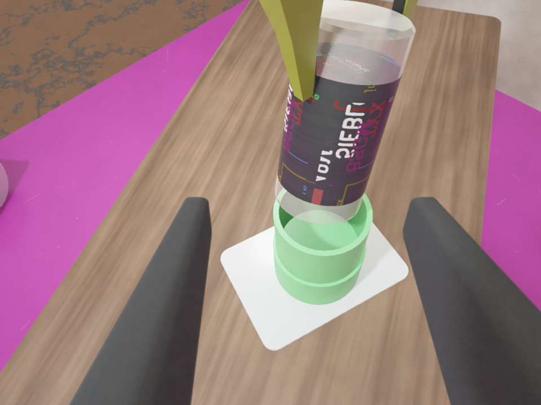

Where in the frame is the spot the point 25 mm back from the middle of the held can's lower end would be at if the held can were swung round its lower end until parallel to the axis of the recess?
(319, 171)
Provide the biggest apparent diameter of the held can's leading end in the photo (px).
79
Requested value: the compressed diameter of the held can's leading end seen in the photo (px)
48
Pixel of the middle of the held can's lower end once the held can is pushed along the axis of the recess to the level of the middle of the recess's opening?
(316, 206)
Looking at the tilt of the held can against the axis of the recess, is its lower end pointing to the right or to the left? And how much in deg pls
6° left
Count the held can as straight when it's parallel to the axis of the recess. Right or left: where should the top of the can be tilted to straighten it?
left
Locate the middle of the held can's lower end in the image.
(316, 198)
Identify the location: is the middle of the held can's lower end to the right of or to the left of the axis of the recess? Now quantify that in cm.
0.39 cm left
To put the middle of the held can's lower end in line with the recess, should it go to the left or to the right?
right
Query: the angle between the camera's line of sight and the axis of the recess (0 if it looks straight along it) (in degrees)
33
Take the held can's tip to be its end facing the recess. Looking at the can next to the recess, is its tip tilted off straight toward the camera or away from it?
Its tip is tilted off toward the camera.
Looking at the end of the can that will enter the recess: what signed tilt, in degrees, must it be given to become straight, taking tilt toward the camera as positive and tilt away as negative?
-18°
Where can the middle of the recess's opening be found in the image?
(322, 211)
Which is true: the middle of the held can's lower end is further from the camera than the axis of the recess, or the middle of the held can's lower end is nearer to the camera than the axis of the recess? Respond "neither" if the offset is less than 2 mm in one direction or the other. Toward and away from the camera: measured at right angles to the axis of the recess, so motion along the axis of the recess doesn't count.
further
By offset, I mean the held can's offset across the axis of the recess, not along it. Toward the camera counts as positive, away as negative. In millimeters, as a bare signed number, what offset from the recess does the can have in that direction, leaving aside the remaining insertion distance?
-2.9
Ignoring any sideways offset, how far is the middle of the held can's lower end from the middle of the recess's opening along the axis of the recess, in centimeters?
0.89 cm
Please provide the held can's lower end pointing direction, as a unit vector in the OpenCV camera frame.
[-0.10, 0.76, 0.64]
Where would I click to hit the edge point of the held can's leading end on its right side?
(355, 205)
